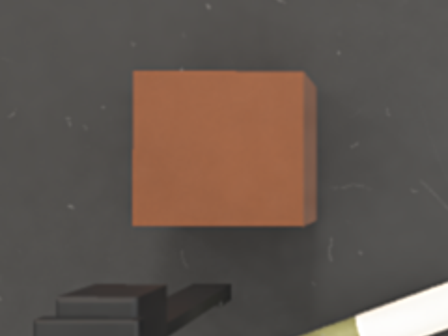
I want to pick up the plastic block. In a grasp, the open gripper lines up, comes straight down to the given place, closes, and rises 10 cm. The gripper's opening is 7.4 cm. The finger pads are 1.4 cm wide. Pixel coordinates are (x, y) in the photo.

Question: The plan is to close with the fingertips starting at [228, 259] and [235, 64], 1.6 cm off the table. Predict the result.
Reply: It's held firmly, and lifts cleanly.
